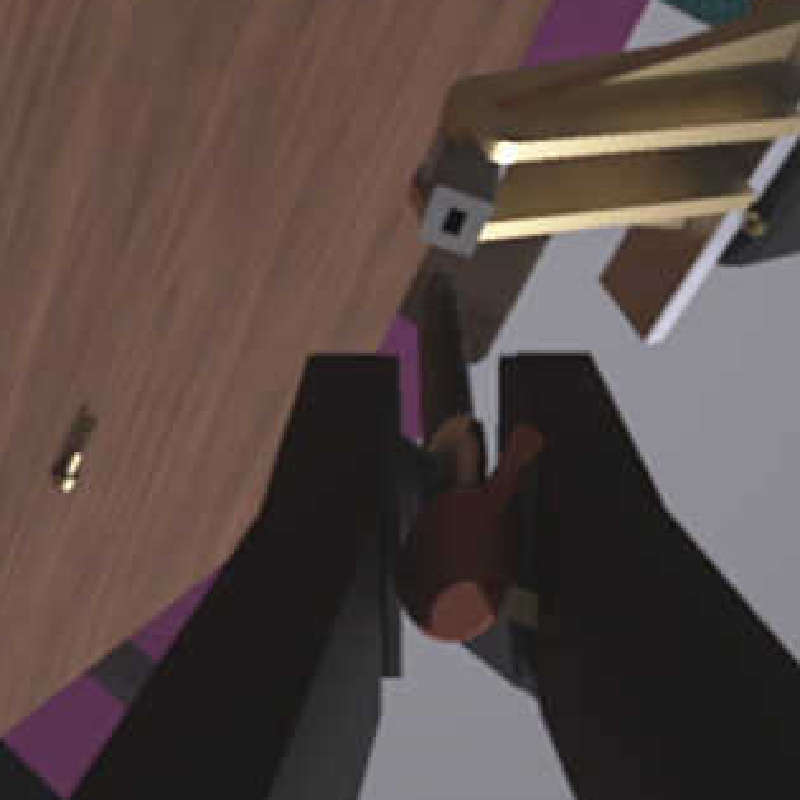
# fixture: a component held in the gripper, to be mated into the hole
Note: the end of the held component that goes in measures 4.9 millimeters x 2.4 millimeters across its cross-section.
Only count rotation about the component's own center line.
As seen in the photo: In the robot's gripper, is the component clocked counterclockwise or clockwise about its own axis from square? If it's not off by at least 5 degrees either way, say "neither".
clockwise
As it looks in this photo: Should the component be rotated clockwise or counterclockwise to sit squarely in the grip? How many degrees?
26 degrees counterclockwise
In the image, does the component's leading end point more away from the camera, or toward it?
away
